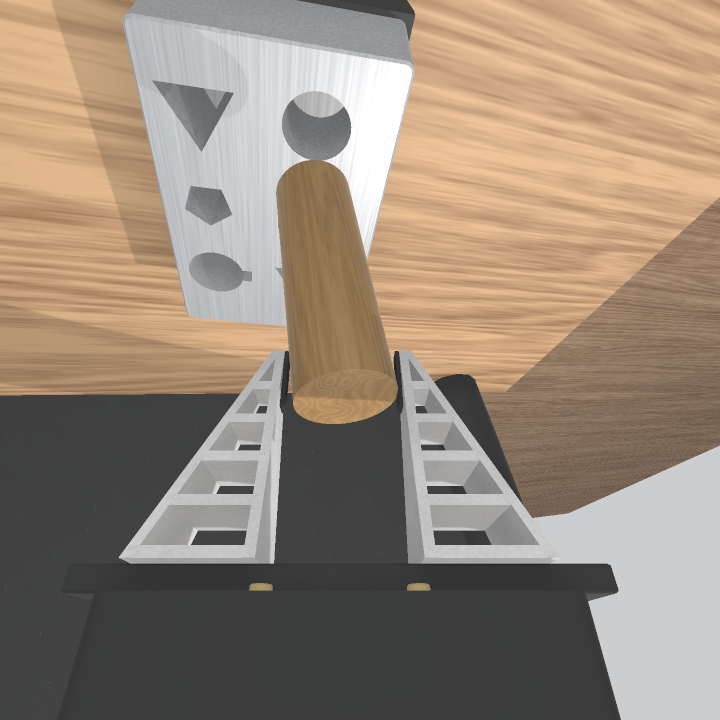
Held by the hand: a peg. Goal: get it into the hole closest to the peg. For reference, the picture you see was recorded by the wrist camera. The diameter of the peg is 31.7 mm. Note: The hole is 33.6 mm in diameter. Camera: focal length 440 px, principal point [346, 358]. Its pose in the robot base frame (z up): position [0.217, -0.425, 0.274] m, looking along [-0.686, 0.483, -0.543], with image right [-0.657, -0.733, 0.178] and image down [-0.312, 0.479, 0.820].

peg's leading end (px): [313, 194]
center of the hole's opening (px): [316, 128]
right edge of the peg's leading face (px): [348, 195]
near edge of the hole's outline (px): [319, 91]
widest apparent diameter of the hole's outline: 71 px
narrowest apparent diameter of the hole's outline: 67 px
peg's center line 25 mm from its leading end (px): [319, 231]
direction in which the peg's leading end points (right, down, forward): [-0.14, -0.81, 0.57]
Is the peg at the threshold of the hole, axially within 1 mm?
no
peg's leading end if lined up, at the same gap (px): [312, 185]
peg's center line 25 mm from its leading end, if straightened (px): [310, 232]
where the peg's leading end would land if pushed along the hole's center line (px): [317, 137]
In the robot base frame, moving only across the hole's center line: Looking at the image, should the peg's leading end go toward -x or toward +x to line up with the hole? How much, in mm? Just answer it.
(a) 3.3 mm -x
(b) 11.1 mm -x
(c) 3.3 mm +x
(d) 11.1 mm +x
c
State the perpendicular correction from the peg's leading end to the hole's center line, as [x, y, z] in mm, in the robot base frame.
[3.3, -2.9, -0.1]
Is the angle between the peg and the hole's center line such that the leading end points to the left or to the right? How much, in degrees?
8° left
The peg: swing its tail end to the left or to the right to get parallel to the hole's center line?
left
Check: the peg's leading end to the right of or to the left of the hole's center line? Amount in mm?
0.6 mm right
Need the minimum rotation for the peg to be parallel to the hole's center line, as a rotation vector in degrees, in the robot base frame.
[-6, 5, 0]
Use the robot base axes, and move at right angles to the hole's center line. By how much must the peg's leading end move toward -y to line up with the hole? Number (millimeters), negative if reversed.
2.9
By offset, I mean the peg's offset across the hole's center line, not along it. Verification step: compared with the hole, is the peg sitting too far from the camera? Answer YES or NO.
YES
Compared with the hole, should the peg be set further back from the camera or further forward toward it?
Further forward
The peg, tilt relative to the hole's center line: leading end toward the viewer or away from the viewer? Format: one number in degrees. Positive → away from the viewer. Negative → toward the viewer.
1
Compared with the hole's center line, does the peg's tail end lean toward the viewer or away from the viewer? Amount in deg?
1° toward
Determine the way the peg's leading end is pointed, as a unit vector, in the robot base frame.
[-0.05, -0.01, -1.00]
